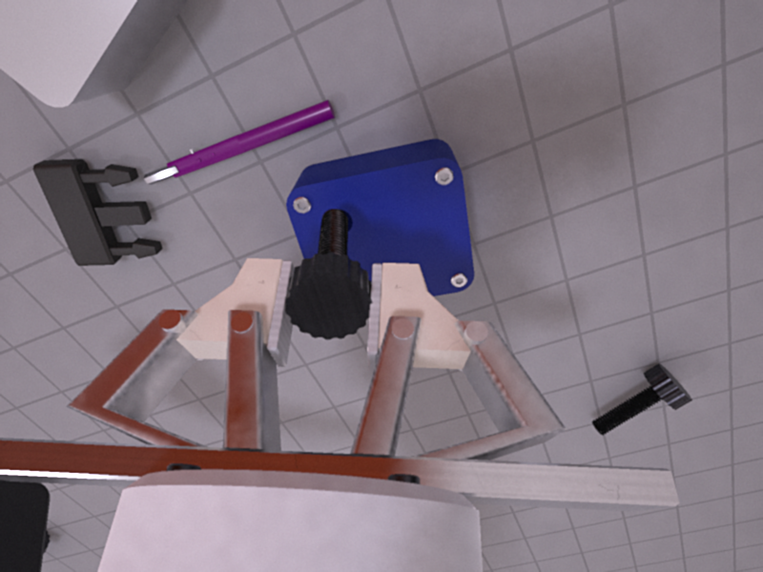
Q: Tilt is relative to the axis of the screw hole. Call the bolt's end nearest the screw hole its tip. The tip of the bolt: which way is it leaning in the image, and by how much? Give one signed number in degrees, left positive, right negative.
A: 5.3°
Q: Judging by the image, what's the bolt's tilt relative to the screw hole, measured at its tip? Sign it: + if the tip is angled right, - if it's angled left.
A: -5.3°
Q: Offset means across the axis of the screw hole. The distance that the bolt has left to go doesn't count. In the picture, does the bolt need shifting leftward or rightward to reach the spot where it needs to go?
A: It needs shifting rightward.
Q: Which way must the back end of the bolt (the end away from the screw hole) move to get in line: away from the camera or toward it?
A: Toward it
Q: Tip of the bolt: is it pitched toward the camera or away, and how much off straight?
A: Toward, 4.1°
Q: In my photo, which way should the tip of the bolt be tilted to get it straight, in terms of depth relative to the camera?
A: Away from the camera
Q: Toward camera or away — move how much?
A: 5.3 mm away from the camera.
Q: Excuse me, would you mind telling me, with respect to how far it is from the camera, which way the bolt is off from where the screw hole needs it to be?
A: Too near the camera
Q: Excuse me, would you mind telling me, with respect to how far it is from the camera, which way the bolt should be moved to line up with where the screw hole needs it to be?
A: Farther from the camera
